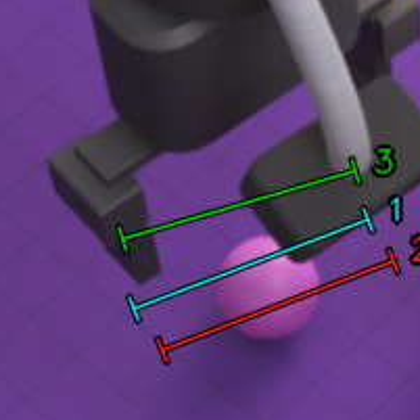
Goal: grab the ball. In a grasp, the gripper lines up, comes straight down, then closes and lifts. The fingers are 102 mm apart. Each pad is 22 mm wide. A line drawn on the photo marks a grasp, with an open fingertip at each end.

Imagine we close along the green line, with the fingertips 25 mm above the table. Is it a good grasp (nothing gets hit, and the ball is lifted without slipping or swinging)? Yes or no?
No
